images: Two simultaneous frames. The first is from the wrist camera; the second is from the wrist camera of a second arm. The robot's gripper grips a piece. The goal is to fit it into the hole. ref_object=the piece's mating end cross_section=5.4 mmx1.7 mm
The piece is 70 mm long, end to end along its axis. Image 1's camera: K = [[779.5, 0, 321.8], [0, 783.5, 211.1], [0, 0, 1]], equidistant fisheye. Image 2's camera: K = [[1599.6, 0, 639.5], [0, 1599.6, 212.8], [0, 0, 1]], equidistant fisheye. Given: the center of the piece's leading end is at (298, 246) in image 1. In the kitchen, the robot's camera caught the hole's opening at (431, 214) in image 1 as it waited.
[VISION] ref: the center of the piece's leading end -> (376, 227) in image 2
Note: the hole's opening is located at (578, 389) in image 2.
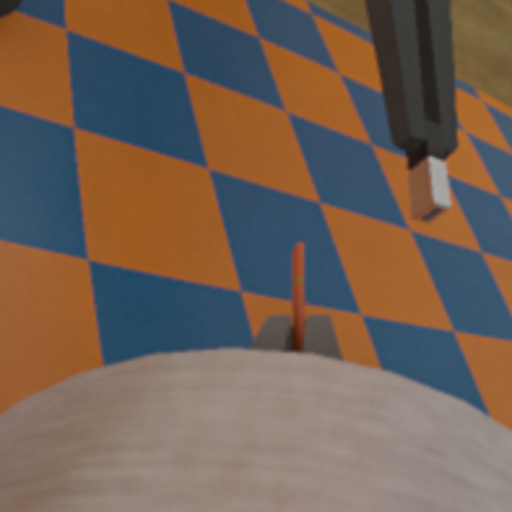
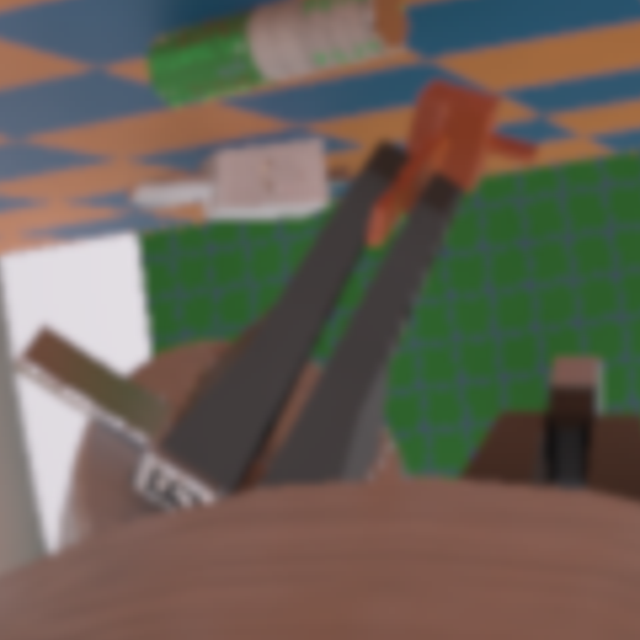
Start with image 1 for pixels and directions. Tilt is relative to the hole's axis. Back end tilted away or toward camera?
away
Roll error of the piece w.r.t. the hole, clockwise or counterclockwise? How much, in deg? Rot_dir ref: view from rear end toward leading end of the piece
Hard to tell from this view: somewhere between 9 degrees counterclockwise and 41 degrees counterclockwise. I'd look again from closer, or from another side.
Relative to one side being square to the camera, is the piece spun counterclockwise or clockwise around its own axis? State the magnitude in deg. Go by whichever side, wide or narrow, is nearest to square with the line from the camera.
Can't tell exactly from this view: somewhere between 62 degrees clockwise and 8 degrees clockwise. A closer look or another angle would help.
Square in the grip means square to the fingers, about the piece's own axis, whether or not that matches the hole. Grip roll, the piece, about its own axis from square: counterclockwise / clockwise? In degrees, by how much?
Unclear from this view: somewhere between 39 degrees clockwise and 7 degrees clockwise. A closer look or another angle would help.
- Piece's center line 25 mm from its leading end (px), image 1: (298, 340)
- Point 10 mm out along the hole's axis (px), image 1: (434, 247)
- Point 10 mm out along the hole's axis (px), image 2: (580, 370)
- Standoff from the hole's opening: 7.0 mm
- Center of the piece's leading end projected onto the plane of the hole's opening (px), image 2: (367, 236)
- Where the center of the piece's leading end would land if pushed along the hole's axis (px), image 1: (298, 223)
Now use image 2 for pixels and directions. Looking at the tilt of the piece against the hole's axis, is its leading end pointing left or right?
Left
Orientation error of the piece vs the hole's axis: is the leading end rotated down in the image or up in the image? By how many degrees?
Down, 5 degrees
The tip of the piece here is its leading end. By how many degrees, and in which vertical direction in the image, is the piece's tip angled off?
5° down
